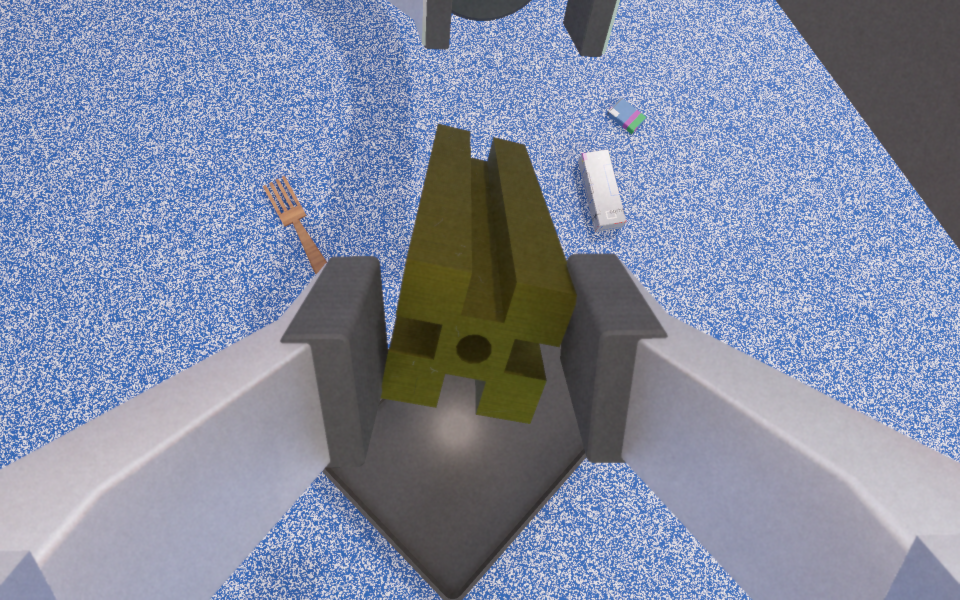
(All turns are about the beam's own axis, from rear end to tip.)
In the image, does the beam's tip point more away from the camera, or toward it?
away
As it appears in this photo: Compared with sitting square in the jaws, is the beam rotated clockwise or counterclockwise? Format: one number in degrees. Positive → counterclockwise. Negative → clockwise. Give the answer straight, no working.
-14.0
